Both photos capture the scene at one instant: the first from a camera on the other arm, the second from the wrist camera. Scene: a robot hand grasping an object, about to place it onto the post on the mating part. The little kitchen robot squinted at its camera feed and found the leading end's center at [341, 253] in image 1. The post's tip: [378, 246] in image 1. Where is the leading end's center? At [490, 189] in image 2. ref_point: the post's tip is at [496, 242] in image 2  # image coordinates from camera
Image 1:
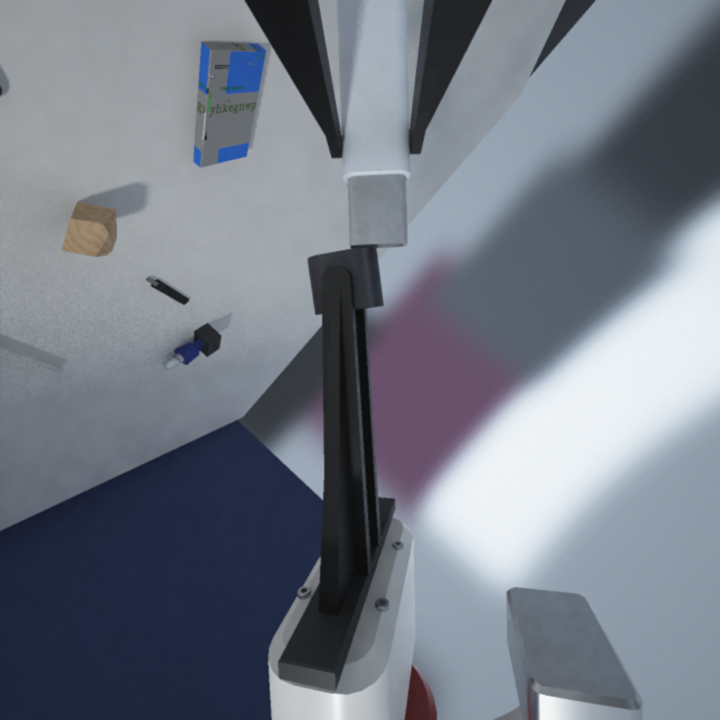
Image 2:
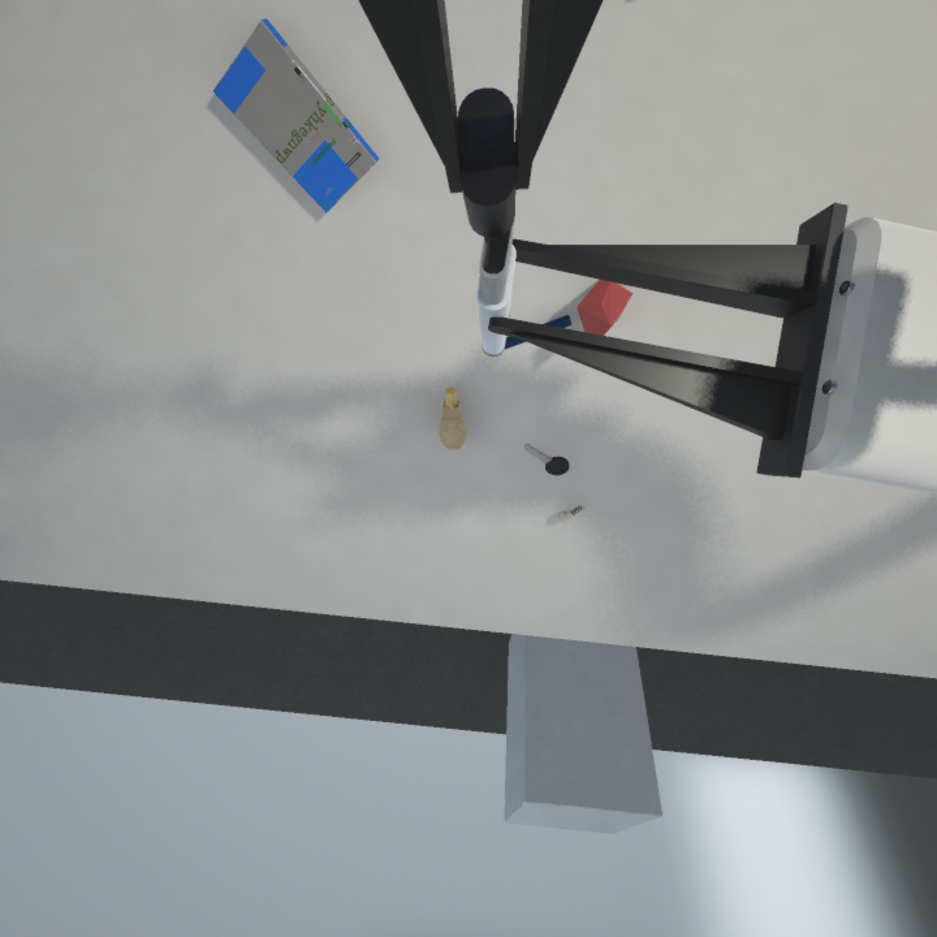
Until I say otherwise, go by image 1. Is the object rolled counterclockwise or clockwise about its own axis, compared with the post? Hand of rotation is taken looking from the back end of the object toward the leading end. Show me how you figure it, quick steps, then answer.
Across its leading end, its midline runs from [308, 259] to [376, 247]
Matched to the post, that would run from [306, 258] to [376, 248]
So it's rolled about 12° counterclockwise
So: counterclockwise
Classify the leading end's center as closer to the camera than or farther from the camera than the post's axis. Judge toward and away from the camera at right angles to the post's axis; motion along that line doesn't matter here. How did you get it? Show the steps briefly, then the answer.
Image 1: leading end at [341, 253], post at [378, 246]
Image 2: leading end at [490, 189], post at [496, 242]
Let g be the gap along the axis, d the offset away from image 1's camera, and s the offset to the right in image 1
s ≈ -13.5 mm
In image 1 it looks 2.2 mm out along the axis: 0.98 g + 0.2 d + 0.01 s = 2.2
In image 2 it looks -1.9 mm across the axis (right is positive): -0.98 d - 0.21 s = -1.9
Solving: g = 1.4 mm, d = 4.8 mm
So: farther
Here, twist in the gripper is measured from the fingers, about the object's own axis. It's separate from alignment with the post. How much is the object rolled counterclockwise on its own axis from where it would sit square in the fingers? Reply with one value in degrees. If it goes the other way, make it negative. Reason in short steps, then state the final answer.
Across its leading end, its midline runs from [308, 259] to [376, 247]
Square in the fingers, that would run from [308, 259] to [376, 247]
So it's rolled about 0°
So: 0
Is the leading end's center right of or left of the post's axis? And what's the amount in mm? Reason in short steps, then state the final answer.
Leading end at [341, 253], post at [378, 246]
Gap along the axis ≈ 1.4 mm
Pushed straight on, it lands at [341, 249]
Its miss has a component of 37.2 px left
Scale that way ≈ 2.76 px/mm
Offset = 37.2 / 2.76 = 13.5 mm
So: left, 13.5 mm
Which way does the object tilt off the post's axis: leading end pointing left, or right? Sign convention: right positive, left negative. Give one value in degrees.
-6
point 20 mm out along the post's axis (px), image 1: [380, 302]
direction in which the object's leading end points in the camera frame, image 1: [-0.13, -0.99, -0.09]
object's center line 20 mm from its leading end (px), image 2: [487, 149]
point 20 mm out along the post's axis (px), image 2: [497, 204]
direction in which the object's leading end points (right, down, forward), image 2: [0.07, -0.09, 0.99]
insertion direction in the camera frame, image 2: [0.04, 0.01, 1.00]
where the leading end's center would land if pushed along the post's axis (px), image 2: [490, 191]
